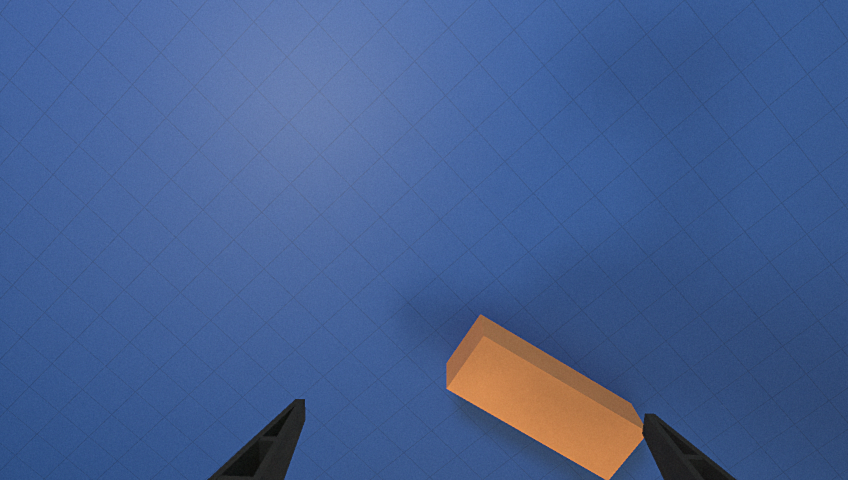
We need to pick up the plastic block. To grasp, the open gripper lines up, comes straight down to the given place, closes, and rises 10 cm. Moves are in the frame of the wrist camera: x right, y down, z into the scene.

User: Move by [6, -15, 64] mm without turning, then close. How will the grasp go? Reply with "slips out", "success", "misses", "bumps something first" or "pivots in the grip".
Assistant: slips out

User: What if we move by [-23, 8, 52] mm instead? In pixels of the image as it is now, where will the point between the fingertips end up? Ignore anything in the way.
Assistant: [394, 392]

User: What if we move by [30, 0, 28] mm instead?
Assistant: [563, 387]

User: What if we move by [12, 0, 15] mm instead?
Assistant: [511, 400]

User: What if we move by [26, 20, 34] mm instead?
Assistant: [545, 447]
